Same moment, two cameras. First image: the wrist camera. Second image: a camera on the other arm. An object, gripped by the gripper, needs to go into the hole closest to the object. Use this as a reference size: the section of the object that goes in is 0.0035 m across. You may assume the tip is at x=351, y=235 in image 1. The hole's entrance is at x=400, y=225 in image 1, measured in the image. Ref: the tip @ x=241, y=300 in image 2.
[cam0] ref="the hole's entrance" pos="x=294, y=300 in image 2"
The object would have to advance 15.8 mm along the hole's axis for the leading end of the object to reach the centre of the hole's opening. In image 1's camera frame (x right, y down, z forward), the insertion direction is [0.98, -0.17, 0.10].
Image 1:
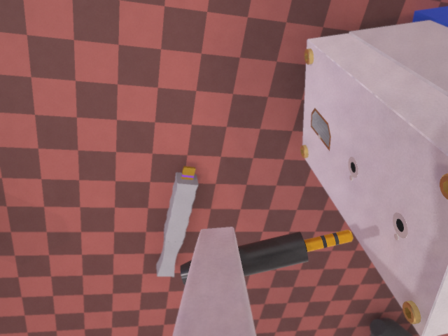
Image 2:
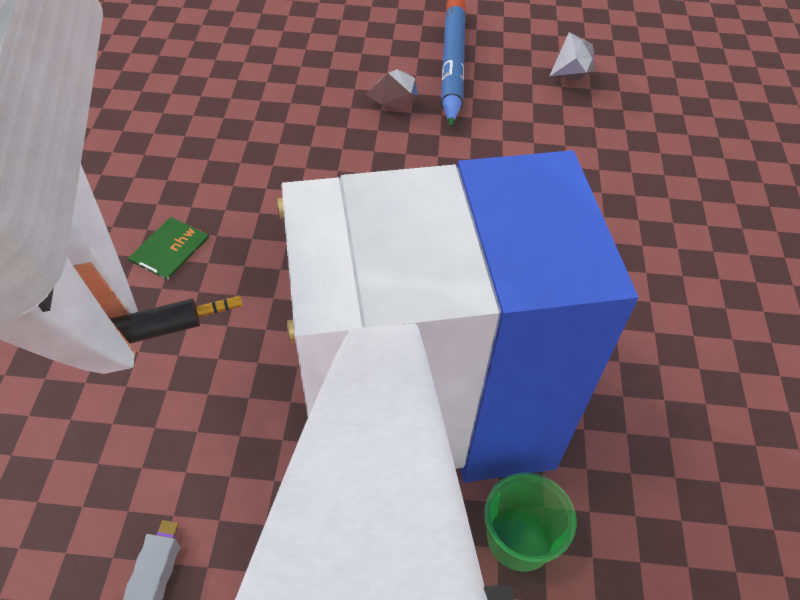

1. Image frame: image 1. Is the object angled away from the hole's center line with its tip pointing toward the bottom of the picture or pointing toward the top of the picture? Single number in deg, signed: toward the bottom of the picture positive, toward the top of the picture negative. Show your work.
Tip at x=351, y=235
30 mm back along its center line: x=249, y=259
If it were straight, that would be at x=249, y=255
The difference has a component of 4.2 px toward the bottom of the picture
At about 3.64 px/mm, that's 4.2 / 3.64 = 1.2 mm
Its tail end leans asin(1.2 / 30) = 2° that way, so its tip points toward the top of the picture
Final answer: -2
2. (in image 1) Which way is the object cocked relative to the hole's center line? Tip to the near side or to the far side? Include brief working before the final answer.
If it were straight, the object would be seen about 68° from end-on
It's seen about 76° from end-on
Its tail end leans 76 - 68 = 8° to the far side, so its tip points to the near side
Final answer: Near side
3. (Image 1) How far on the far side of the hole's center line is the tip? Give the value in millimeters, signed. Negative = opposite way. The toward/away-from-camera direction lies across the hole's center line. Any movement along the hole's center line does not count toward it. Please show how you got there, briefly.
Image 1: tip at x=351, y=235, hole at x=400, y=225
Image 2: tip at x=241, y=300, hole at x=294, y=300
Let g be the gap along the axis, d the offset away from image 1's camera, and s the offset downward in image 1
s ≈ 0.1 mm
In image 1 it looks 13.2 mm out along the axis: 0.88 g + 0.47 d = 13.2
In image 2 it looks -1.7 mm across the axis (down is positive): 1.0 d + 0.07 s = -1.7
Solving: g = 15.9 mm, d = -1.7 mm
Final answer: -1.7
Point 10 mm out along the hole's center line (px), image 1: x=367, y=231
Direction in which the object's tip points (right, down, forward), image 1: [0.97, -0.24, -0.03]
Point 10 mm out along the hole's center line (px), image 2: x=261, y=304
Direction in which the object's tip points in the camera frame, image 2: [0.96, -0.25, 0.14]
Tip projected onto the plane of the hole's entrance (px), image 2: x=293, y=295
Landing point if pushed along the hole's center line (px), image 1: x=403, y=225
